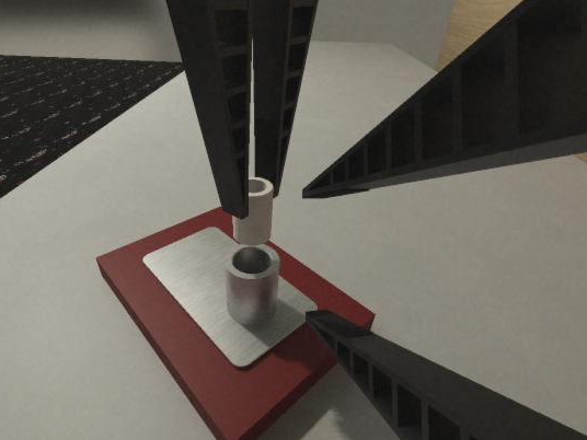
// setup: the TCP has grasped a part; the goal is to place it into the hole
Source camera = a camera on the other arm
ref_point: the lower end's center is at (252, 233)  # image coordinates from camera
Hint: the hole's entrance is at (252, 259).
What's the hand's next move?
It's lined up and straight, so guide it straight in.
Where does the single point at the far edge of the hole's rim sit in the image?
(252, 247)
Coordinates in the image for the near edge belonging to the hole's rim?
(252, 273)
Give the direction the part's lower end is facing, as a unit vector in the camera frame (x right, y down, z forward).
[-0.02, 0.81, 0.58]
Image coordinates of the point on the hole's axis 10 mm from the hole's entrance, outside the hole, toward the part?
(252, 242)
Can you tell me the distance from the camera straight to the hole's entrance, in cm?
15.5 cm
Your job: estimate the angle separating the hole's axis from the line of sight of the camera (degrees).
49
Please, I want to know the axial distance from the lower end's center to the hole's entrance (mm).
14.9
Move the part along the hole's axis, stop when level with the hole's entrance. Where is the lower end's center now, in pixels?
(251, 259)
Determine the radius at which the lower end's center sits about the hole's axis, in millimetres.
0.2
